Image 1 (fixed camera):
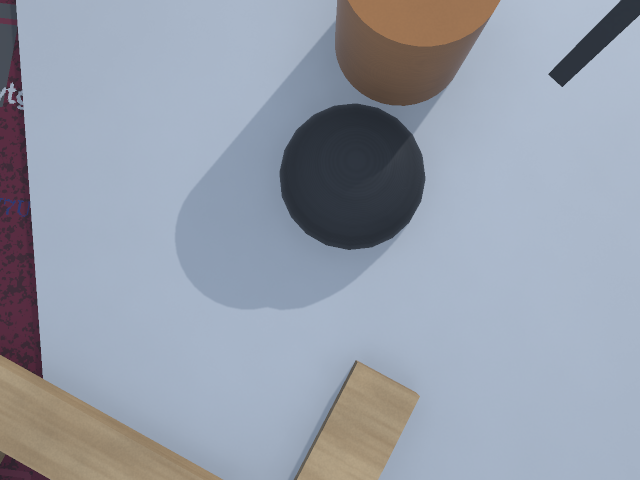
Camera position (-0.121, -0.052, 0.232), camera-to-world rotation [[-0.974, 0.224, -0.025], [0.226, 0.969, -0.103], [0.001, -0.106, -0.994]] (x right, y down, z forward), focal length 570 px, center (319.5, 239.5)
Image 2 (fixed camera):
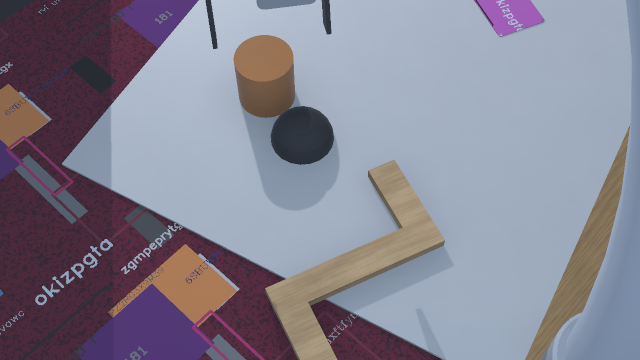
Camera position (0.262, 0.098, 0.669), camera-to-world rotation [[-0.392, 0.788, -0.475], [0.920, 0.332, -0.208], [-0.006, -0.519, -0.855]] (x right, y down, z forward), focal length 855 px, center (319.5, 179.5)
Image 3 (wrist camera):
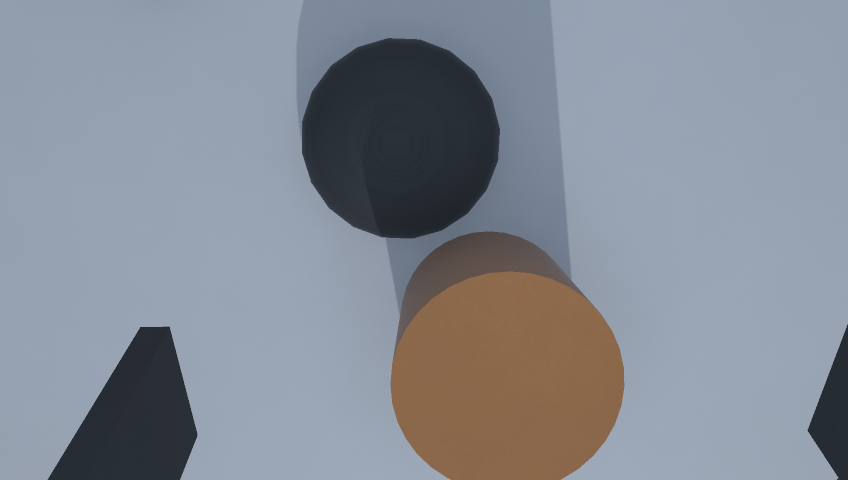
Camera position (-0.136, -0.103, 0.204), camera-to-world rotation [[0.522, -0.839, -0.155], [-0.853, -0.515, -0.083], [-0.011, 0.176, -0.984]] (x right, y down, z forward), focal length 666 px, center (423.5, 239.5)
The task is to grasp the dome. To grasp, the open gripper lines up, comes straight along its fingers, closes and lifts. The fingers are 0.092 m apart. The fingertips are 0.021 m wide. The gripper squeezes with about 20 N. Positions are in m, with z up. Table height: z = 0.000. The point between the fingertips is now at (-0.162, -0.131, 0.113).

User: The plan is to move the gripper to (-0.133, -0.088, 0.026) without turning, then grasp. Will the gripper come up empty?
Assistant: Yes.
